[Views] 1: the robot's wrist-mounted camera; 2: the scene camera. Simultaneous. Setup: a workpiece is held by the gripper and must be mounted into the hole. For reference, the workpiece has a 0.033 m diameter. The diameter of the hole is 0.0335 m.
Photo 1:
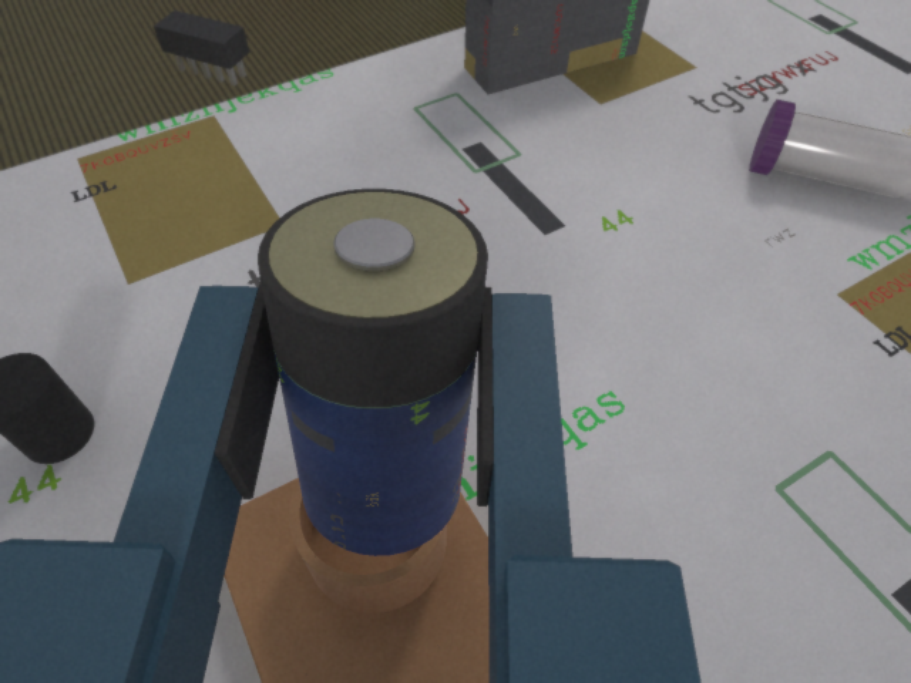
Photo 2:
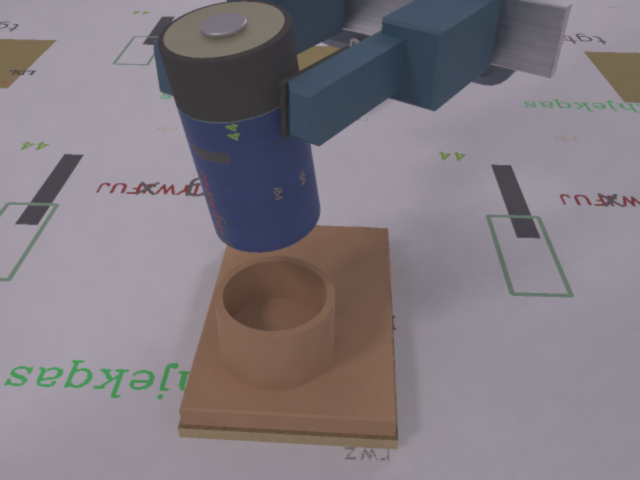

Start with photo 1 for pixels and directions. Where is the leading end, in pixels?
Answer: x=382, y=483
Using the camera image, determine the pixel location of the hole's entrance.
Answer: x=368, y=505
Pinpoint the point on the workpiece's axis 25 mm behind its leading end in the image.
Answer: x=379, y=407
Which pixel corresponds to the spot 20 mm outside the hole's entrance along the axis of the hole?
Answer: x=359, y=470
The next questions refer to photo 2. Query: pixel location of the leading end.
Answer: x=267, y=215
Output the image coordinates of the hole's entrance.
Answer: x=275, y=293
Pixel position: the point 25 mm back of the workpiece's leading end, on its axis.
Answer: x=252, y=149
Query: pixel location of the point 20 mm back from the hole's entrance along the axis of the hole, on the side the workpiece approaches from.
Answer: x=272, y=244
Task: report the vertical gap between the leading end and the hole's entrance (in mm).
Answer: 25.2
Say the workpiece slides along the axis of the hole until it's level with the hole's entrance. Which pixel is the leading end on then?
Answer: x=270, y=278
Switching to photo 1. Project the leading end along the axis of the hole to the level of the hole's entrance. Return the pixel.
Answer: x=390, y=527
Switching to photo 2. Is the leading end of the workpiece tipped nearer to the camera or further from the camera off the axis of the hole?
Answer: further
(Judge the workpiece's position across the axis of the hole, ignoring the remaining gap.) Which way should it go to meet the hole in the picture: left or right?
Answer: Right
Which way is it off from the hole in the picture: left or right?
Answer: Left
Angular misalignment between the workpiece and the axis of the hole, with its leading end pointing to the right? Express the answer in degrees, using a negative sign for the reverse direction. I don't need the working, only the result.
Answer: +8
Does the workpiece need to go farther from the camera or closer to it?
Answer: Closer to the camera, by 7.8 mm.
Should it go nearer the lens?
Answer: Yes
